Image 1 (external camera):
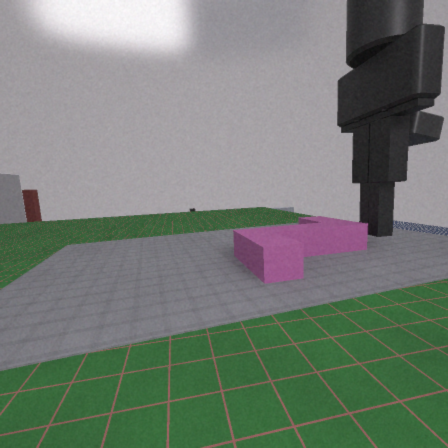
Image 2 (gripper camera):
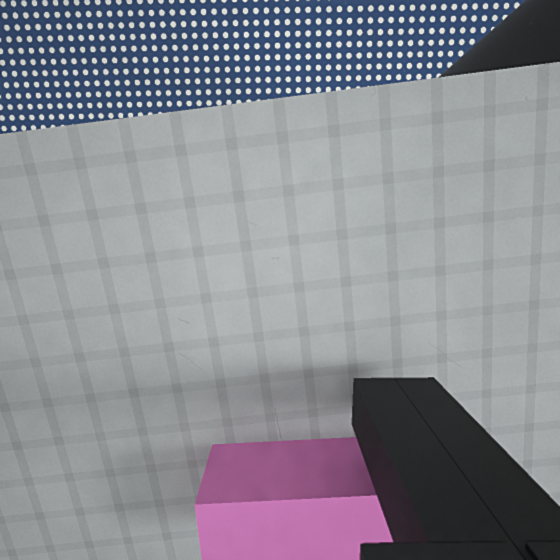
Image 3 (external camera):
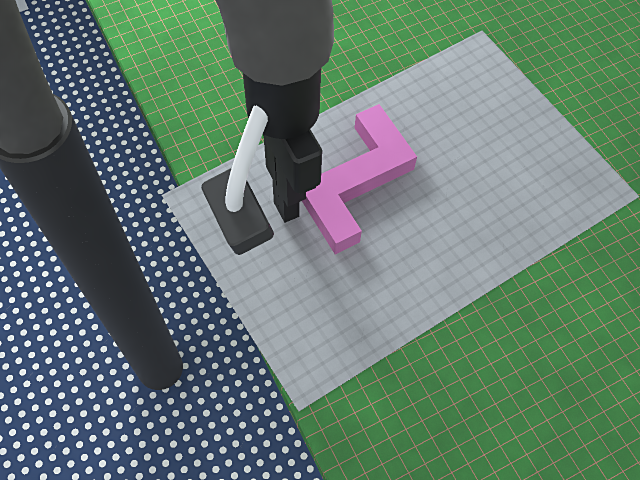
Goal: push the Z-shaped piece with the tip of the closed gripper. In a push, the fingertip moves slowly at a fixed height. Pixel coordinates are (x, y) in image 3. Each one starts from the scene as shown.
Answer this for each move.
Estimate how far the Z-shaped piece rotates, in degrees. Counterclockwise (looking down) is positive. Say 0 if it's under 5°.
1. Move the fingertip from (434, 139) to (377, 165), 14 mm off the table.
0
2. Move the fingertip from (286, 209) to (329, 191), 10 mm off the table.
0
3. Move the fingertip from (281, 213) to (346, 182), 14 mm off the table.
0
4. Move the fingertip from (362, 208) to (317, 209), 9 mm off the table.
-17
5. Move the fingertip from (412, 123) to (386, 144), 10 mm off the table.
0
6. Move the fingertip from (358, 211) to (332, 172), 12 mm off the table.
-25
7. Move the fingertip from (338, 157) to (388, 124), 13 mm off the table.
-9
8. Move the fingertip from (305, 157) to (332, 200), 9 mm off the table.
25
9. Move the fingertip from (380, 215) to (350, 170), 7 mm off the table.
0
